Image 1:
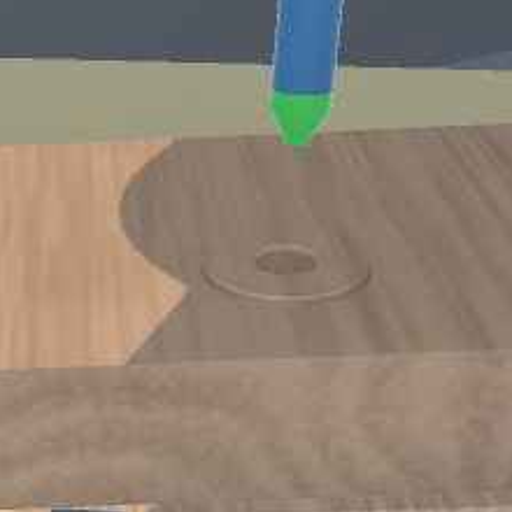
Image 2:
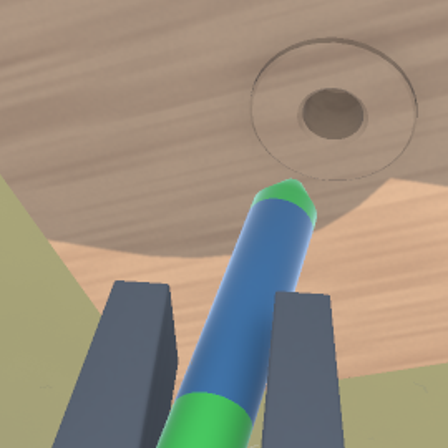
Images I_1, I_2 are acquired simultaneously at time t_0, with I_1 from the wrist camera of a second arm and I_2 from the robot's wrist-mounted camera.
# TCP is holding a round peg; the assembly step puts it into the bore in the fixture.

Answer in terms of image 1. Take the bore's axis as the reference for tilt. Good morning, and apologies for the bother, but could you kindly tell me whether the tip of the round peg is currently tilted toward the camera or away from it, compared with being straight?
Toward
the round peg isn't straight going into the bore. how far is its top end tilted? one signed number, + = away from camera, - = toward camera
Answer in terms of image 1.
+6°
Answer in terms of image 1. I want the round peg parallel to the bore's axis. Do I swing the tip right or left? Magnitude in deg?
right, 3°
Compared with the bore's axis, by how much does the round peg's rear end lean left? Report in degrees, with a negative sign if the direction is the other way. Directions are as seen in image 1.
-3
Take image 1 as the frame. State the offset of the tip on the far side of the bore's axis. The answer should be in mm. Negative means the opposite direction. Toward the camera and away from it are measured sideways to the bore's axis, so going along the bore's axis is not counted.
3.7
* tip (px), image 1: (296, 144)
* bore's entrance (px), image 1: (285, 259)
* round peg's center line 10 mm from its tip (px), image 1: (304, 63)
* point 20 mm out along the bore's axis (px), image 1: (293, 109)
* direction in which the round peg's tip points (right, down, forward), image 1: [-0.02, 0.88, 0.47]
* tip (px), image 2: (292, 187)
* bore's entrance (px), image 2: (332, 117)
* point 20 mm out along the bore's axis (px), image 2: (320, 220)
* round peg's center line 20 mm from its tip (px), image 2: (251, 306)
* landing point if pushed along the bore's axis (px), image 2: (304, 116)
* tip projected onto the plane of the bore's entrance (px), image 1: (290, 247)
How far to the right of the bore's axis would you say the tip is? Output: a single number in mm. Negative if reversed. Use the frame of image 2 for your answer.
-3.7
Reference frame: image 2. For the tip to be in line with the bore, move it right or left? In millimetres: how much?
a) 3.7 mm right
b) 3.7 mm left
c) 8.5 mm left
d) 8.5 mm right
a
